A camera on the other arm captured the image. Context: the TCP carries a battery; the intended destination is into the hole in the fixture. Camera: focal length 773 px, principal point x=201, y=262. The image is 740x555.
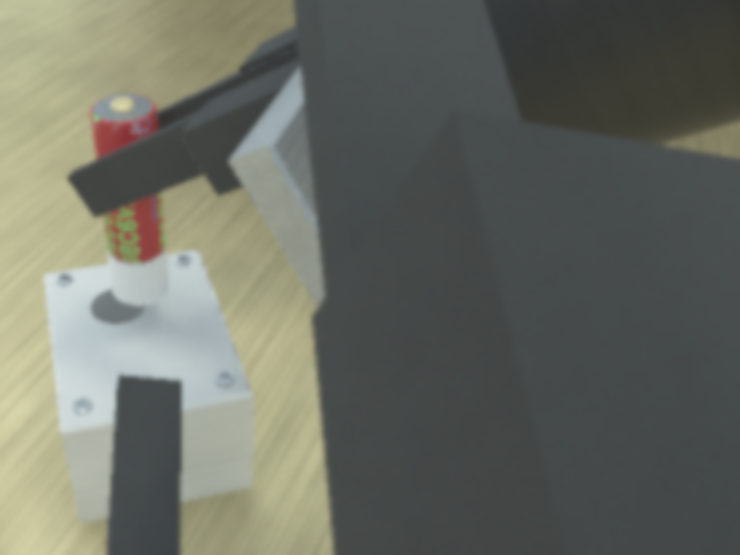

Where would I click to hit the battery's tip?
x=140, y=287

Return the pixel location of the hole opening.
x=118, y=305

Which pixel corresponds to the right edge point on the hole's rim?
x=146, y=301

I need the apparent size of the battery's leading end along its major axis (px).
57

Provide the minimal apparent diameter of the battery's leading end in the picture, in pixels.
36

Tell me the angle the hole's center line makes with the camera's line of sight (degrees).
50

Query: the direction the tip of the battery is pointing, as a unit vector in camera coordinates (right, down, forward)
[0.03, 0.79, 0.61]

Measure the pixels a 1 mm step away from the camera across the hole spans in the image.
2.5

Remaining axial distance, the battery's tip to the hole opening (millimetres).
9.2 mm

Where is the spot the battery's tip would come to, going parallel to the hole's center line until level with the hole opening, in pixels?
x=143, y=314

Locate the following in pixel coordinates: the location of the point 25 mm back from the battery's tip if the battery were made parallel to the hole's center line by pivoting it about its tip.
x=132, y=205

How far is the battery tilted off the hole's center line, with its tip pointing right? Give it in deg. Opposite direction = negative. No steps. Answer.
0

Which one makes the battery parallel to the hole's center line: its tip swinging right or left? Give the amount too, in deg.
0 deg

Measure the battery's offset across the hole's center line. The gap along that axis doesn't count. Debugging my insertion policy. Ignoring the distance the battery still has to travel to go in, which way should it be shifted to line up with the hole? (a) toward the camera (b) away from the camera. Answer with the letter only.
b

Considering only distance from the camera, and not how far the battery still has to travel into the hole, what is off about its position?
It is too close to the camera

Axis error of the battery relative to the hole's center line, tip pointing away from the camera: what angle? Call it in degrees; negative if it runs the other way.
0
